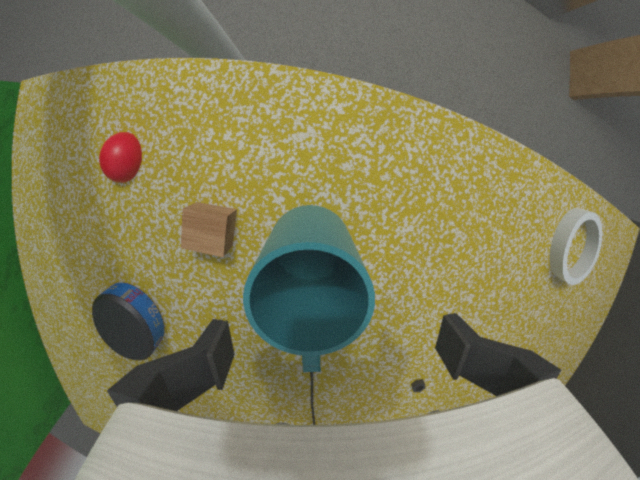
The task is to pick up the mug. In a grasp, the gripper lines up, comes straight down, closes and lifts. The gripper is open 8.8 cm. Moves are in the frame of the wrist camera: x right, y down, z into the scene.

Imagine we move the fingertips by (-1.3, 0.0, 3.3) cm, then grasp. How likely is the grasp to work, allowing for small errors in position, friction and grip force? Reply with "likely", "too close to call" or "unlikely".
too close to call
